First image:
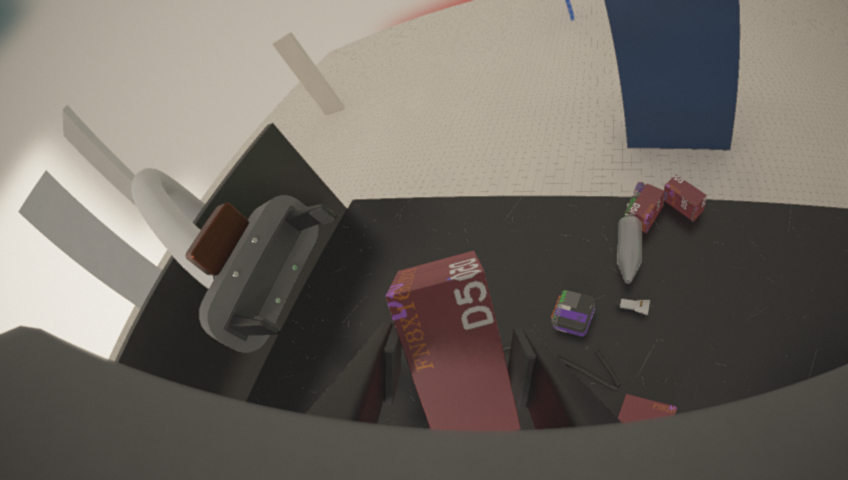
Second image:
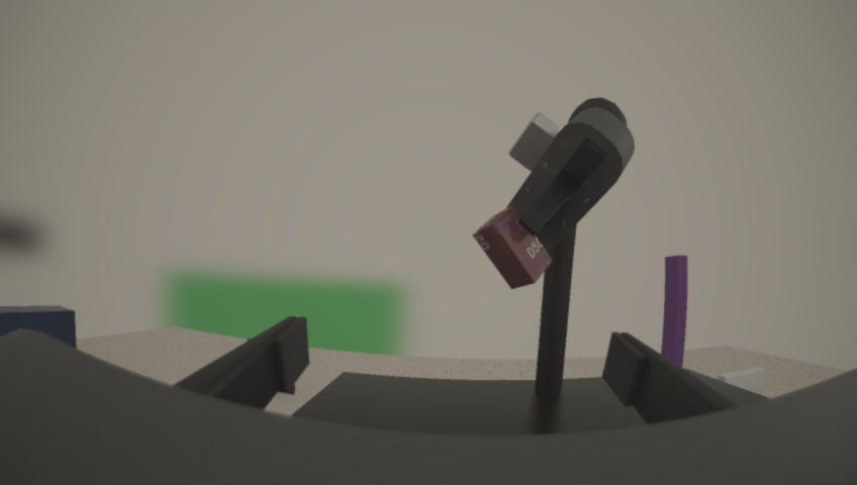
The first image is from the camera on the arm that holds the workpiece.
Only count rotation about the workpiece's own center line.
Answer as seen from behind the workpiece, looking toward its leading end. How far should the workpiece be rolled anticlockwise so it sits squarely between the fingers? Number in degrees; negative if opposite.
-19

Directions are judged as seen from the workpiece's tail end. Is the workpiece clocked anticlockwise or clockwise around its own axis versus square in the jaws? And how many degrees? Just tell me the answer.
19° anticlockwise
